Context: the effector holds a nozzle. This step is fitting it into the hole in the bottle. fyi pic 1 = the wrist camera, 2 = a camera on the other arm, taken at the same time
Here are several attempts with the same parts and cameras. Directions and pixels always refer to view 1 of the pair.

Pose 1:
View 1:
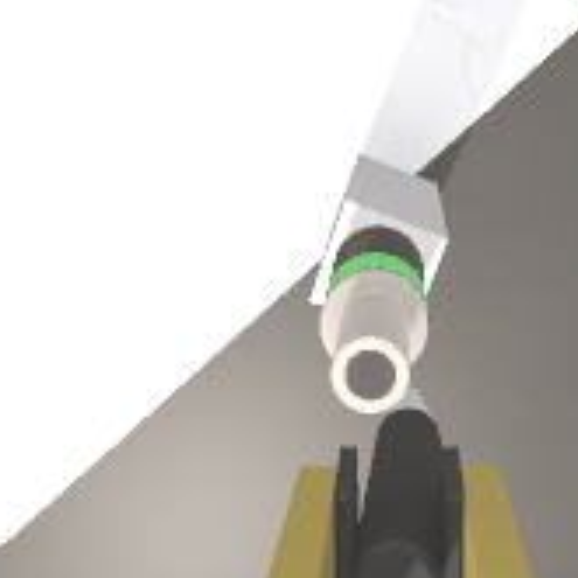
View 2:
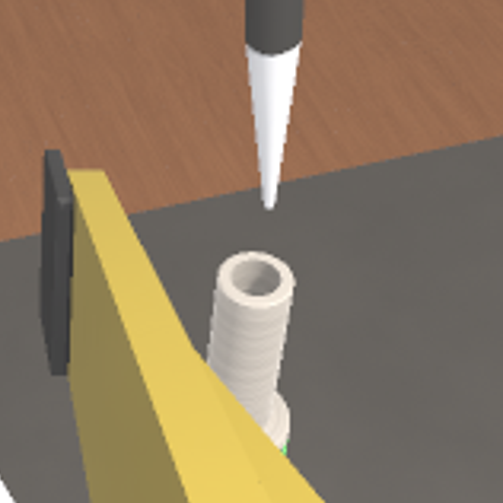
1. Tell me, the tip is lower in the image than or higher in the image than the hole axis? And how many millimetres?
Lower, 0.1 mm
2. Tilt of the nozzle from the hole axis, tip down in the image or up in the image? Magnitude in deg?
Down, 5°

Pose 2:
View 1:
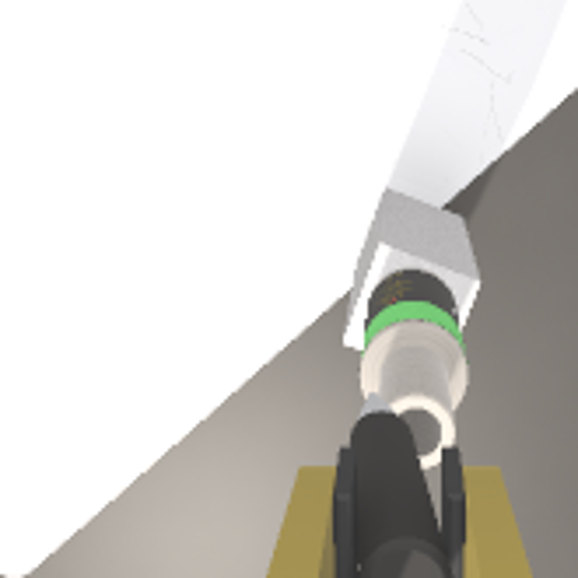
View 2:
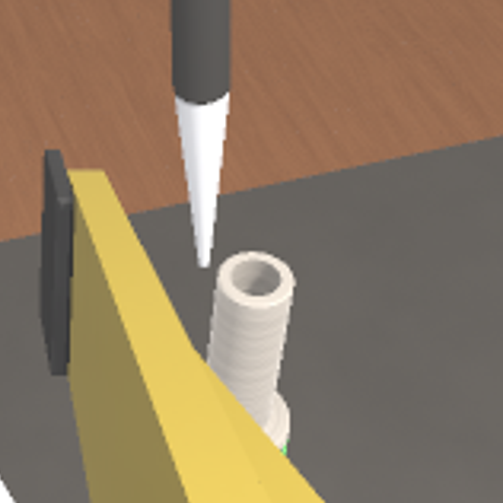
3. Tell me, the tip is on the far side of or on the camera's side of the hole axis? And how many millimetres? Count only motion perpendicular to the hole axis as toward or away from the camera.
Camera's side, 9.4 mm
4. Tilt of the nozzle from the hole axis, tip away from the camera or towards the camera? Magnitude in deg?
Away, 5°

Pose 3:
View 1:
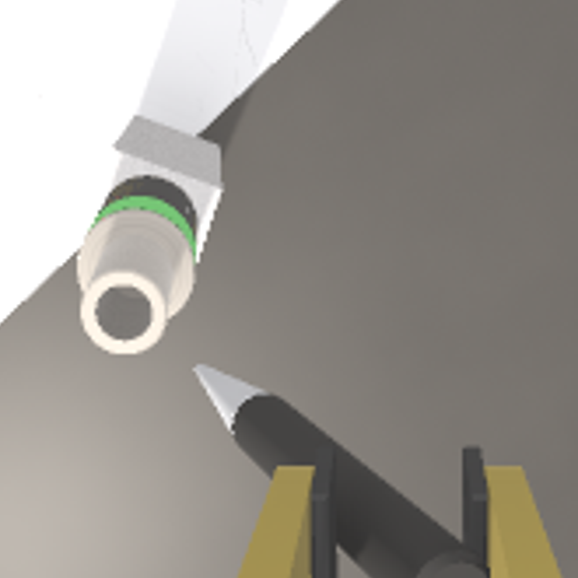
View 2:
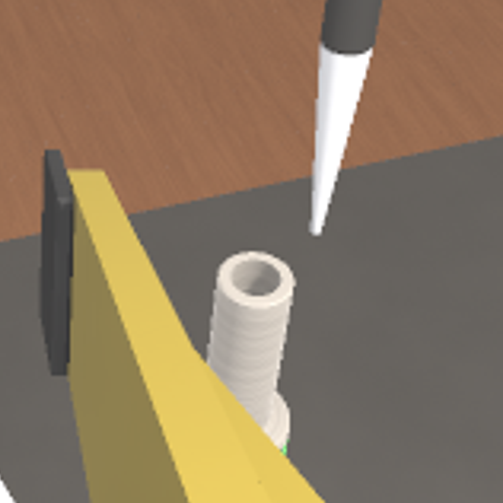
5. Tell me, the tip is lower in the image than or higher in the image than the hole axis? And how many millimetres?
Lower, 9.6 mm
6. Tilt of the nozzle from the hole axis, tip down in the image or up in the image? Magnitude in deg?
Down, 1°

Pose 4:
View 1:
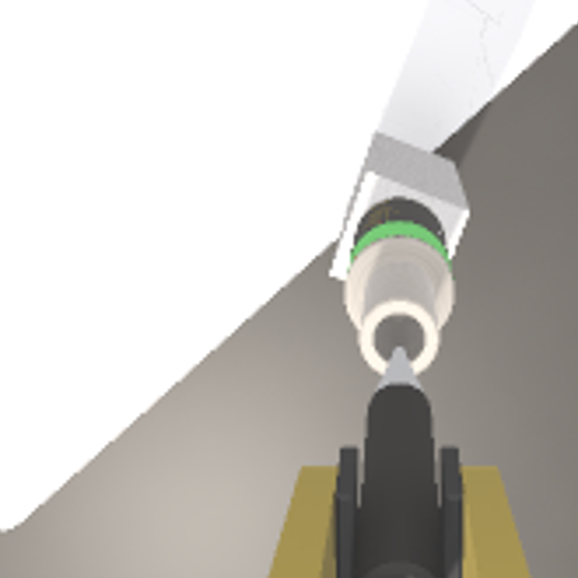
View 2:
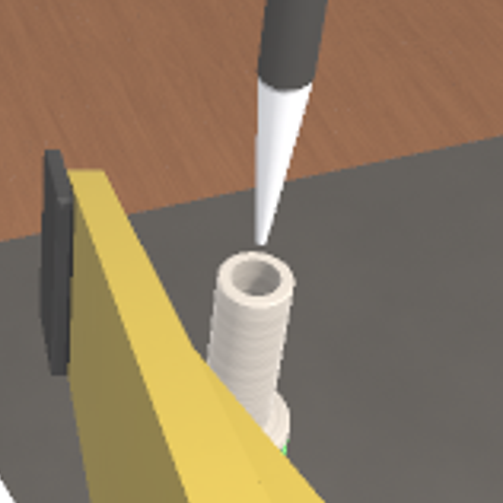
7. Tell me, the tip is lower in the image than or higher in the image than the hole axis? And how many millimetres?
0.0 mm
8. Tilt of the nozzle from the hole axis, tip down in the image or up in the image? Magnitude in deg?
0°
